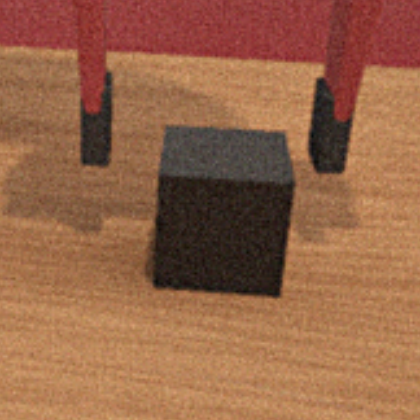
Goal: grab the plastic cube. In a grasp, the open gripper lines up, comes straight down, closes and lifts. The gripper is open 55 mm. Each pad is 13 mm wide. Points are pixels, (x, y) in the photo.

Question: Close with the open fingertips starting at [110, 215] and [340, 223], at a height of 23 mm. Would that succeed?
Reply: Yes.
